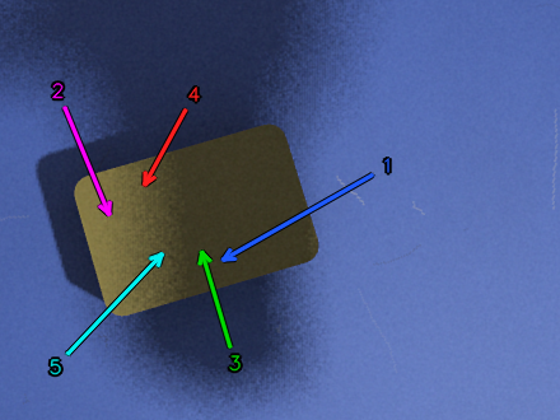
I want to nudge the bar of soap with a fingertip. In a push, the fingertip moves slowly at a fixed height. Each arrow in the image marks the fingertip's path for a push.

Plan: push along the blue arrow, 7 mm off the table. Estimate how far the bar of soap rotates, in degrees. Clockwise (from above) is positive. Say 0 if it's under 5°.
24
